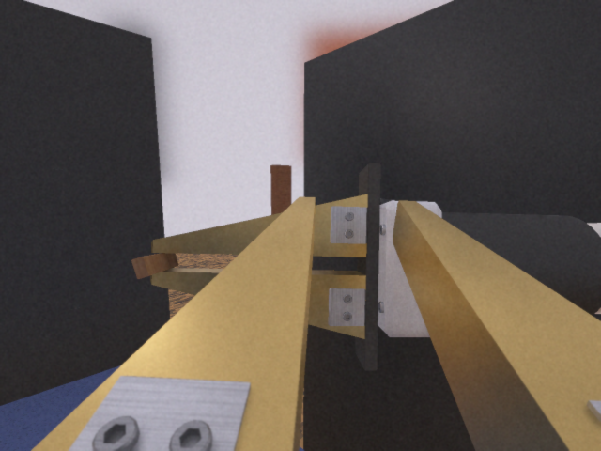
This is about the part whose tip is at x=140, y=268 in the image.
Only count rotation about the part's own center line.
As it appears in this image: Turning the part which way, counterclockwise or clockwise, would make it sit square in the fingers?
Clockwise
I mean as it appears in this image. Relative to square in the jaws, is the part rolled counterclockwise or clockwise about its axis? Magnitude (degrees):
Counterclockwise, 18.0°
